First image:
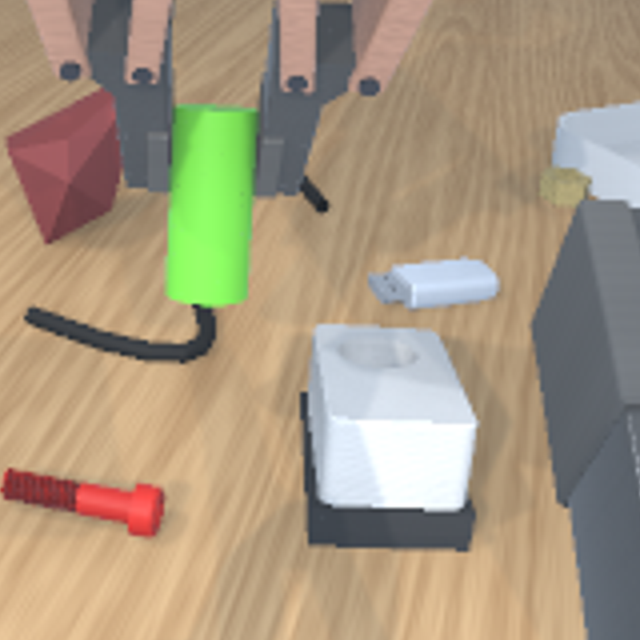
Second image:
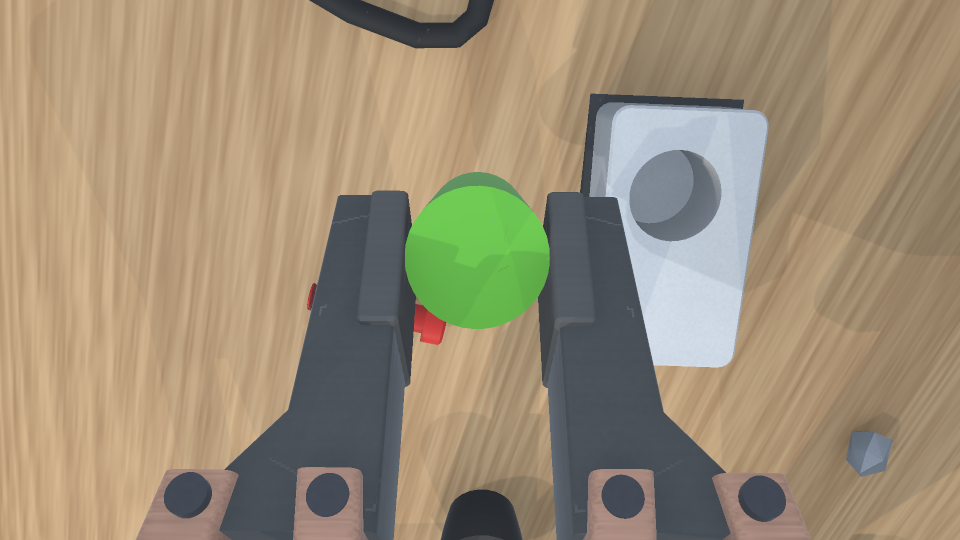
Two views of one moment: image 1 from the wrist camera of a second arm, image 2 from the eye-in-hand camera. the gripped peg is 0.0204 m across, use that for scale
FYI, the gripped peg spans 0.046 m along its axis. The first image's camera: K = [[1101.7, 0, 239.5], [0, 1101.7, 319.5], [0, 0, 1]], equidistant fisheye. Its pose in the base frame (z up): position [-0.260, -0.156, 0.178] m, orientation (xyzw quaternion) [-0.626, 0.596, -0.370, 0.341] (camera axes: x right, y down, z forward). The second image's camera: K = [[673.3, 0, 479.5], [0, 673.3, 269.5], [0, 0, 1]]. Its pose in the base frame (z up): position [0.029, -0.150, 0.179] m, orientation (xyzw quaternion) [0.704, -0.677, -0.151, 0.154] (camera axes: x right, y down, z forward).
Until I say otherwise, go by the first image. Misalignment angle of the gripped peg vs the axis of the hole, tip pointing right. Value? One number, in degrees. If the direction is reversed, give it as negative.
+1
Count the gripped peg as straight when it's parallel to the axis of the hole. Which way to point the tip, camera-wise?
Away from the camera.
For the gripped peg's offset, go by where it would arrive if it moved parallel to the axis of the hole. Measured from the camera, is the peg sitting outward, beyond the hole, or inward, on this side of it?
Inward
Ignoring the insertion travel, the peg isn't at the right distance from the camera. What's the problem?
It's too close to the camera.
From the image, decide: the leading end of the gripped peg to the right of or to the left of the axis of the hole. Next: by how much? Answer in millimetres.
Left, 44 mm
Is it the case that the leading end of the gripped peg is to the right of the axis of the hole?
No
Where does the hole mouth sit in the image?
[377, 352]
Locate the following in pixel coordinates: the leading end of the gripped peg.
[206, 294]
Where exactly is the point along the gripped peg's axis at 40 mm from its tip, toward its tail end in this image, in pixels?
[214, 133]
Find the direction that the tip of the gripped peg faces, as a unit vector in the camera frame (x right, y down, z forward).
[-0.06, 0.96, 0.26]
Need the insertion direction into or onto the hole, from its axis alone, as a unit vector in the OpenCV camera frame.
[-0.06, 0.94, 0.35]
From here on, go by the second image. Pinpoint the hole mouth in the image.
[675, 196]
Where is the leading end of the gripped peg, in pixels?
[477, 221]
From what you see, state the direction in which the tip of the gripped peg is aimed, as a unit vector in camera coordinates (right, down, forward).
[0.00, -0.18, 0.98]
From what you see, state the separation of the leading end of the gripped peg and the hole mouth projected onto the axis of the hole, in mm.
15 mm
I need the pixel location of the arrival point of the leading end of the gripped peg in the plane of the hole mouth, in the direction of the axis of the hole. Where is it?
[477, 208]
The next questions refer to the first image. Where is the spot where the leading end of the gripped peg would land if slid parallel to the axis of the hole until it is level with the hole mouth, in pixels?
[203, 349]
